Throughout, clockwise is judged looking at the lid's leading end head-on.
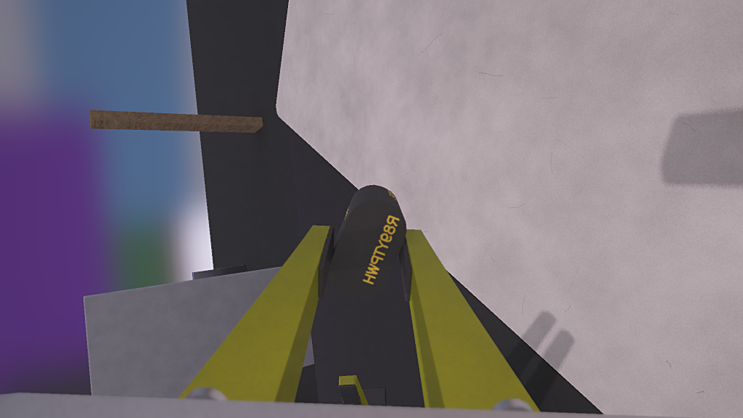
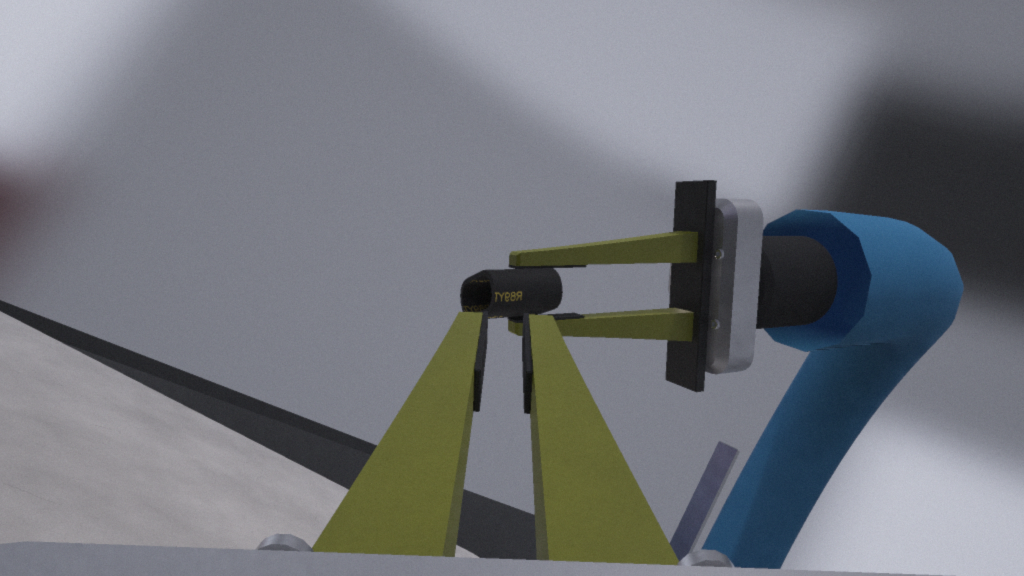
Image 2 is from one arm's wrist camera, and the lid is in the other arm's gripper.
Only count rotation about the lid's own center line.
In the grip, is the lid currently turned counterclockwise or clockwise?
Counterclockwise
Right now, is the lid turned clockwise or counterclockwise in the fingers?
Counterclockwise
